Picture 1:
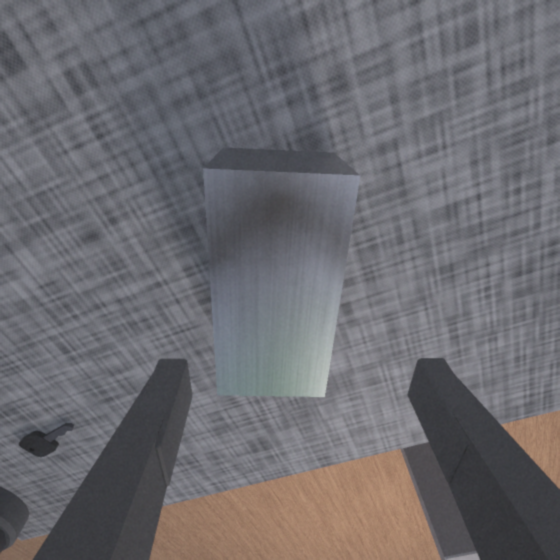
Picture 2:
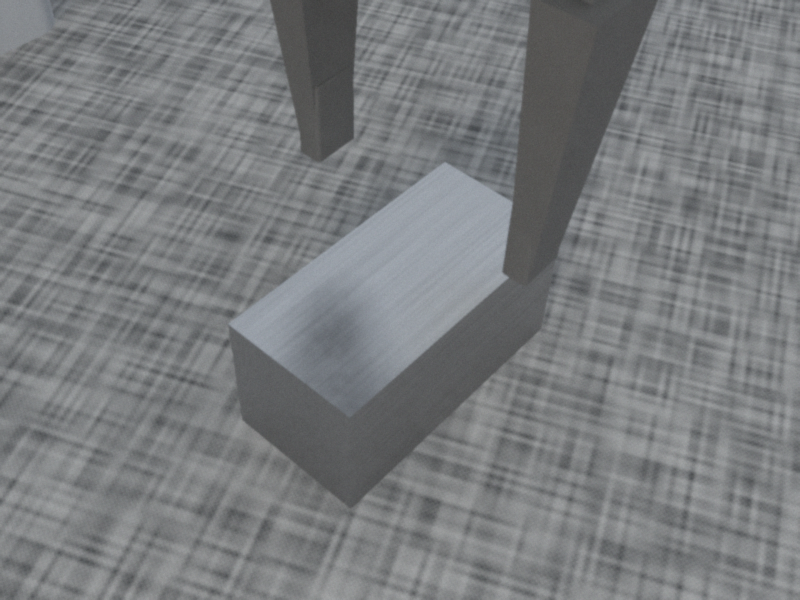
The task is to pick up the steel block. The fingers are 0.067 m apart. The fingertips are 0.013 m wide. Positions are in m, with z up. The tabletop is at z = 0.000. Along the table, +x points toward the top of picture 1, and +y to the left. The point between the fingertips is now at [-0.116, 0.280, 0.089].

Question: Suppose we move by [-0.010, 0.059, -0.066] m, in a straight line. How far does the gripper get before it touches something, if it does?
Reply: About 0.052 m

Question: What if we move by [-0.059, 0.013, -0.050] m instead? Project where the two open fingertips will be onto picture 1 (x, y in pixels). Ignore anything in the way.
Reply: [201, 389] and [330, 388]

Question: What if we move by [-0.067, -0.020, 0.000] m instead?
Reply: [264, 499] and [429, 497]
